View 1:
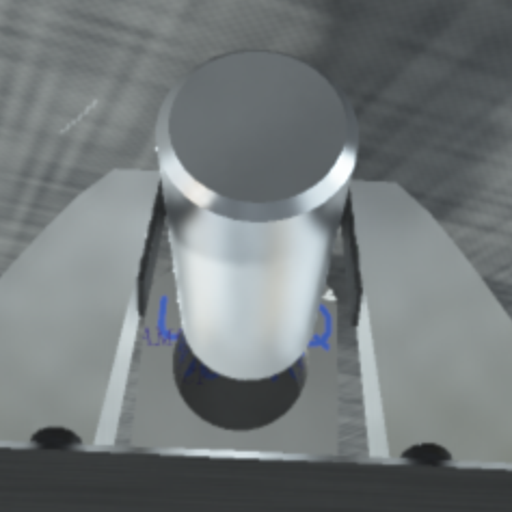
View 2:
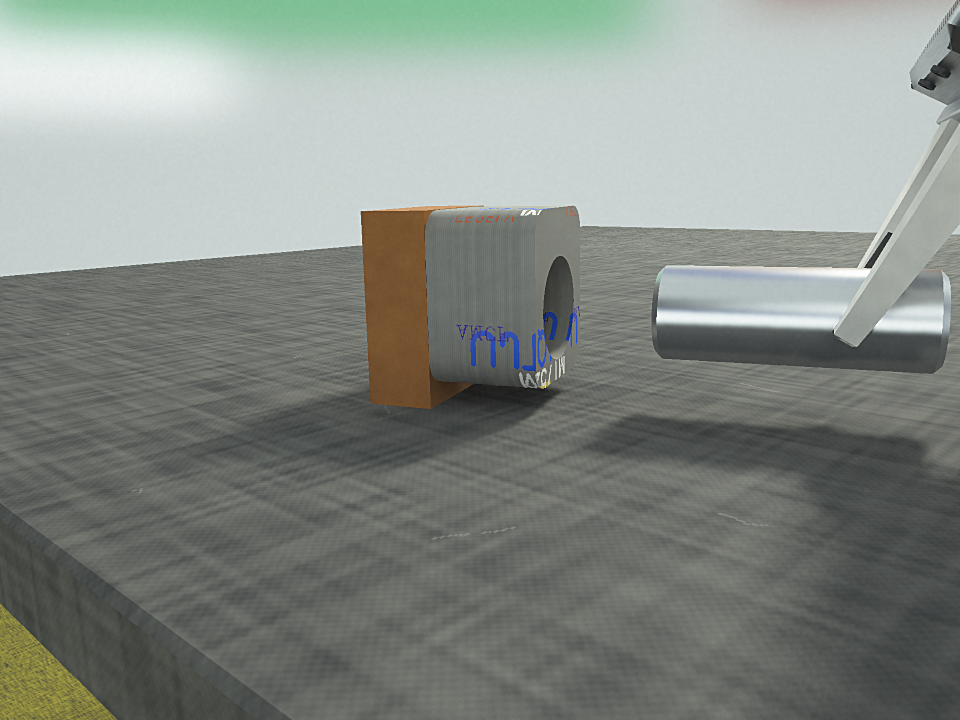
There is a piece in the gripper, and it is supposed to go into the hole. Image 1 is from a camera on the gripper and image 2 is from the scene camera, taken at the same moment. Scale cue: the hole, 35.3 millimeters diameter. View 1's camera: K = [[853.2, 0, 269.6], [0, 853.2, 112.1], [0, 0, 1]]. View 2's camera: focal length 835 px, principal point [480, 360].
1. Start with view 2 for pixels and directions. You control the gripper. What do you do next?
It's lined up and straight, so slide it straight in.
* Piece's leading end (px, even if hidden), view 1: [248, 314]
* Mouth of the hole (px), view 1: [240, 360]
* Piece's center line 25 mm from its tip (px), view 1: [250, 272]
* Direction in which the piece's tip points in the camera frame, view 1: [-0.04, 0.54, 0.84]
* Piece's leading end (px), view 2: [659, 311]
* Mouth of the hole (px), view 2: [559, 307]
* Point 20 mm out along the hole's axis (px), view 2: [617, 309]
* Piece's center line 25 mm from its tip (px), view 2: [739, 314]
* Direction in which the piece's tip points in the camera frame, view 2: [-0.92, -0.06, 0.38]
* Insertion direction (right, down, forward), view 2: [-0.92, -0.06, 0.38]
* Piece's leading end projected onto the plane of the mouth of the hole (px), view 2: [558, 308]
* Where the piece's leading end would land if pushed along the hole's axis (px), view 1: [246, 360]
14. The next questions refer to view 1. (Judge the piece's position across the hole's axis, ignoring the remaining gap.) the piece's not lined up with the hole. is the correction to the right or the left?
to the left
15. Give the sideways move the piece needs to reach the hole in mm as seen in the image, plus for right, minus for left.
-1.4 mm
